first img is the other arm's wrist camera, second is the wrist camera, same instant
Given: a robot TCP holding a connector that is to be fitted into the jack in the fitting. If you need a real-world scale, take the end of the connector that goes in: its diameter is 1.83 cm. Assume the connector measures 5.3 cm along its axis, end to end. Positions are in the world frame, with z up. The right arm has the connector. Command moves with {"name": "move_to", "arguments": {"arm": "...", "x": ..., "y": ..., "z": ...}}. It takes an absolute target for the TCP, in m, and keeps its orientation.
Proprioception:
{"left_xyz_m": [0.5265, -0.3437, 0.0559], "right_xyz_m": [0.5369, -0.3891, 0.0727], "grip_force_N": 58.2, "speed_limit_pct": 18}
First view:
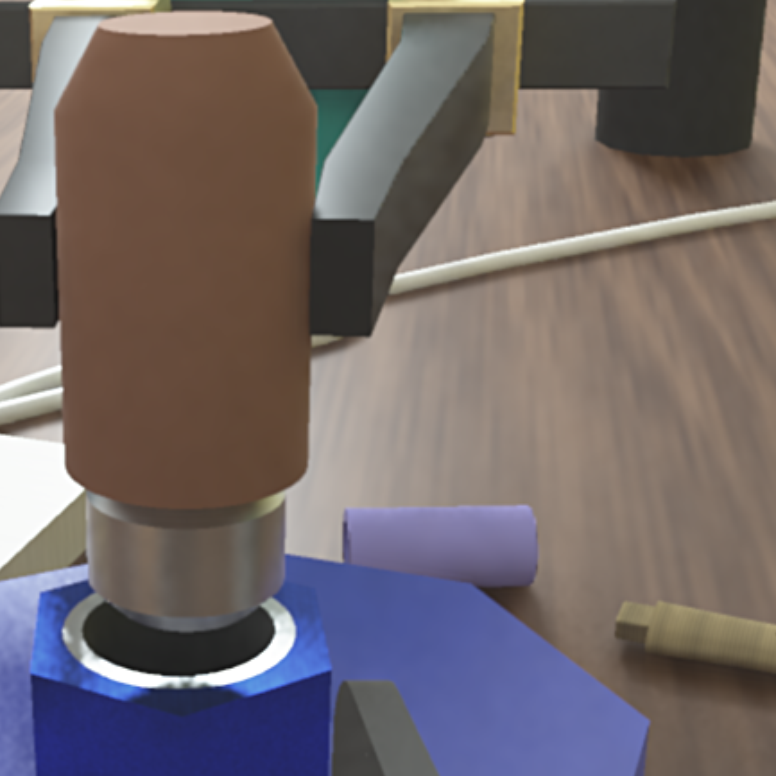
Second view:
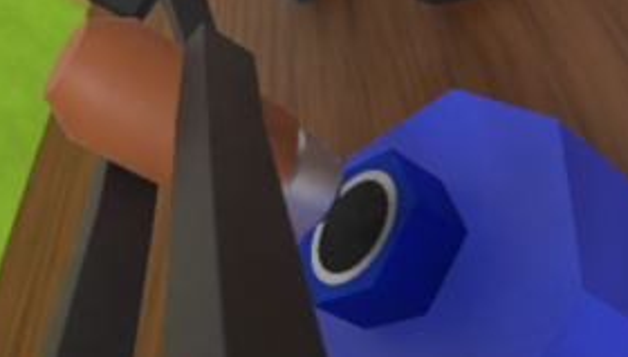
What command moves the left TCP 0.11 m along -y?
{"name": "move_to", "arguments": {"arm": "left", "x": 0.5265, "y": -0.4537, "z": 0.0559}}

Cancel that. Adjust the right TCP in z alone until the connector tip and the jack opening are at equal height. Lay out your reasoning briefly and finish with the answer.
Now at [0.5369, -0.3891, 0.0727]
Move by [0.0000, 0.0000, -0.0060]
x: 0.5369 + 0.0000 = 0.5369
y: -0.3891 + 0.0000 = -0.3891
z: 0.0727 - 0.0060 = 0.0667
So: {"name": "move_to", "arguments": {"arm": "right", "x": 0.5369, "y": -0.3891, "z": 0.0667}}

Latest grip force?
58.2 N
